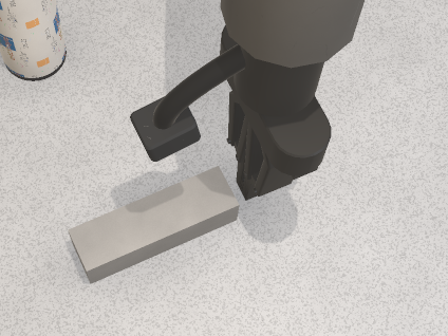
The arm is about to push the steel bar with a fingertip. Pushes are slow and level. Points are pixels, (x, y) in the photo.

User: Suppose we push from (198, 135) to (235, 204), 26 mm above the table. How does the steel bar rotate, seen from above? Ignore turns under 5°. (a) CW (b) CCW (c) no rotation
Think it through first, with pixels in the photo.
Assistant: In the photo, it goes mostly down.
The center of mass is at (154, 224). Projected to the push's height, it's at (154, 219).
The push's line passes right of the center of mass.
Pushing down, right of the center of mass, turns it clockwise.
Answer: a
